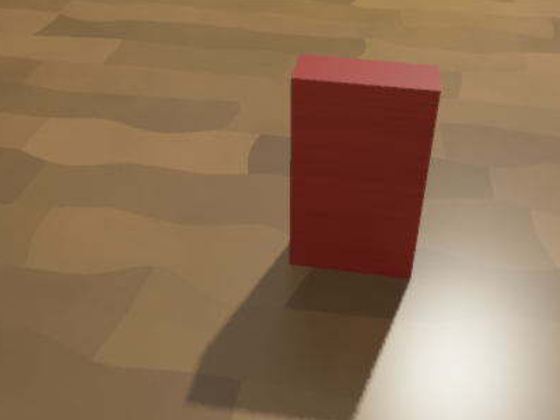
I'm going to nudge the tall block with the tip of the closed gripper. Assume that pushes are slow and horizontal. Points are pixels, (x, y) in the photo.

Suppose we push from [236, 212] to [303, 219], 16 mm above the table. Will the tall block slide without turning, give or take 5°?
Yes.
